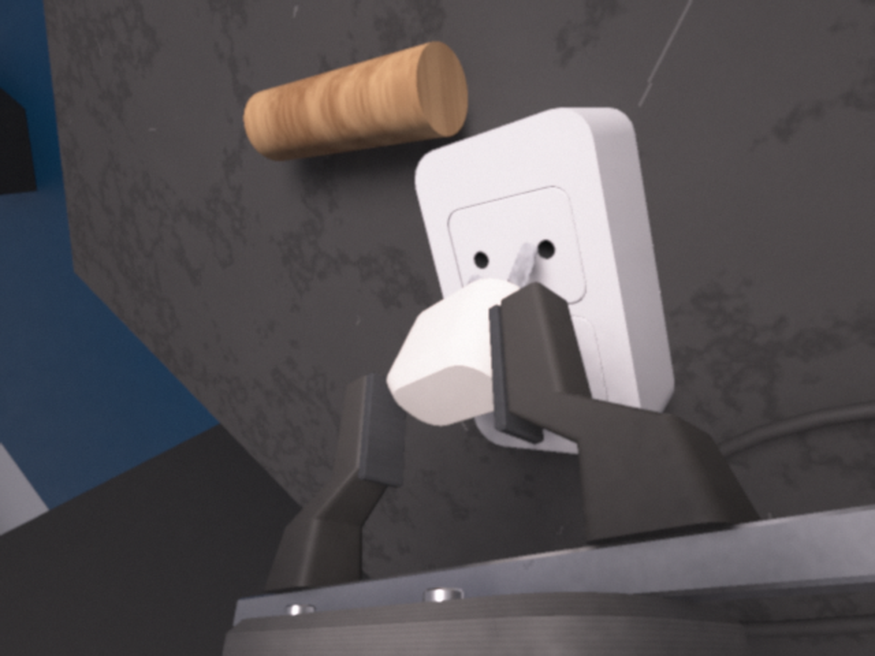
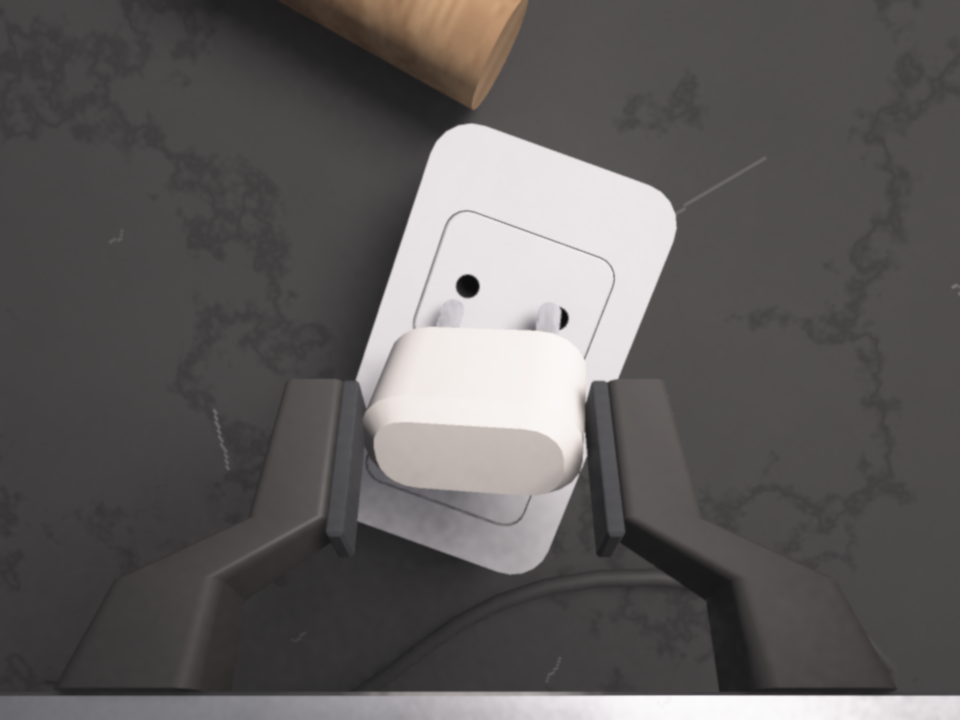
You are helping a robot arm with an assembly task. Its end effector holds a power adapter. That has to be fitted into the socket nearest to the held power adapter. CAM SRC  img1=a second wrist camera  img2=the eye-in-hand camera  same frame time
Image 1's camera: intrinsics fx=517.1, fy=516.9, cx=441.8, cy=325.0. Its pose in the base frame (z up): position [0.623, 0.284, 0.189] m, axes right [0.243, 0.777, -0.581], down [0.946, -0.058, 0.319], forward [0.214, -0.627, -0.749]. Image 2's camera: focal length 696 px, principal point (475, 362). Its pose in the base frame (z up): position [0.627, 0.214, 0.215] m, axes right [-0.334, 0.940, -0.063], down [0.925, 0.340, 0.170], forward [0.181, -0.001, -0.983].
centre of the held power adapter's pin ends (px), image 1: (502, 264)
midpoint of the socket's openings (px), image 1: (512, 255)
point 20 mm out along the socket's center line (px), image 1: (469, 274)
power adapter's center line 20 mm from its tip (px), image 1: (478, 322)
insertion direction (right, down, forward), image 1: [0.58, -0.32, 0.75]
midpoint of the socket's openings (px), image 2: (512, 302)
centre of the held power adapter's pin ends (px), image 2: (501, 308)
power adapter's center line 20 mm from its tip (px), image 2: (487, 371)
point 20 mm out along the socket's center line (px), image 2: (511, 312)
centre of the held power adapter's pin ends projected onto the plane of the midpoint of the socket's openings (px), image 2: (501, 307)
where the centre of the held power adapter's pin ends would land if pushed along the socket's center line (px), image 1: (507, 262)
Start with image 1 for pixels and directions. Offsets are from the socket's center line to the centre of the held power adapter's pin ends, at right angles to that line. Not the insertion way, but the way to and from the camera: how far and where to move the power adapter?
2.0 mm closer to the camera
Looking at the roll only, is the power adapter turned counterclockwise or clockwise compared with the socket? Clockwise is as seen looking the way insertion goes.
counterclockwise
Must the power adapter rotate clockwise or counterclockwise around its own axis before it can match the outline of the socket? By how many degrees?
20.1 deg clockwise
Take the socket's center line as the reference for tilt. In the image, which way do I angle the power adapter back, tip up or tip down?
Tip down
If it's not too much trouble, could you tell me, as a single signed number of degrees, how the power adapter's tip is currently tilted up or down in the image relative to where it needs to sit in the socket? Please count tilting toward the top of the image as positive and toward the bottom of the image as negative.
+28.8°
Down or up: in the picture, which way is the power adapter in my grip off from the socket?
down
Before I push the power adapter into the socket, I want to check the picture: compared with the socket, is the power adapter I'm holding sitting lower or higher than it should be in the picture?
lower
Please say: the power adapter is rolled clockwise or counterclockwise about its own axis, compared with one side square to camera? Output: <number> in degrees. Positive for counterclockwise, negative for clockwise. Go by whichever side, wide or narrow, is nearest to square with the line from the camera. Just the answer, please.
-28.2
